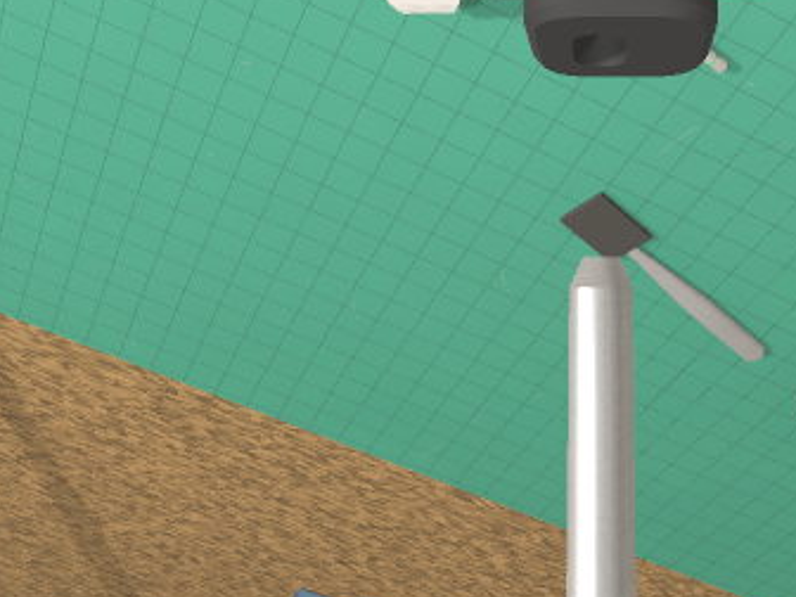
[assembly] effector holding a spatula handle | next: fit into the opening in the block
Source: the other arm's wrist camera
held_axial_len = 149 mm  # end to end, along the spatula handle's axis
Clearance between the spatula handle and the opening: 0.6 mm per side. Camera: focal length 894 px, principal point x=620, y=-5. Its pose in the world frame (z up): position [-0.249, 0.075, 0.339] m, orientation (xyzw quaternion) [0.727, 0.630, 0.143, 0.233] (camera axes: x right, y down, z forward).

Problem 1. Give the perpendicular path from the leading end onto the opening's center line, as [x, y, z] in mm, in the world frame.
[-3.9, 0.5, 3.0]
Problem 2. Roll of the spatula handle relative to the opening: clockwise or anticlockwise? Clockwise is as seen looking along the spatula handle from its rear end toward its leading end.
Anticlockwise
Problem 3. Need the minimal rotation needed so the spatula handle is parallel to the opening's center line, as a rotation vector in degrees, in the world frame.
[0, -4, 0]
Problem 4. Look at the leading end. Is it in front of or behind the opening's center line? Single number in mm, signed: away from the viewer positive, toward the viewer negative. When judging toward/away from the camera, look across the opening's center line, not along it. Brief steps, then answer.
Leading end at x=601, y=257, opening at x=599, y=51
Gap along the axis ≈ 28.8 mm
Pushed straight in, it lands at x=603, y=61
Its miss has a component of 9.8 px away from the viewer
Scale that way ≈ 2.01 px/mm
Offset = 9.8 / 2.01 = 4.9 mm
Answer: 4.9
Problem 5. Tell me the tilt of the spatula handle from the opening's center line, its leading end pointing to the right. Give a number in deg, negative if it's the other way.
-1
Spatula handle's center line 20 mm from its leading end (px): x=602, y=412
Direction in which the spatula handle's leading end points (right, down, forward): [-0.01, -0.96, 0.29]
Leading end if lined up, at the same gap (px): x=597, y=253
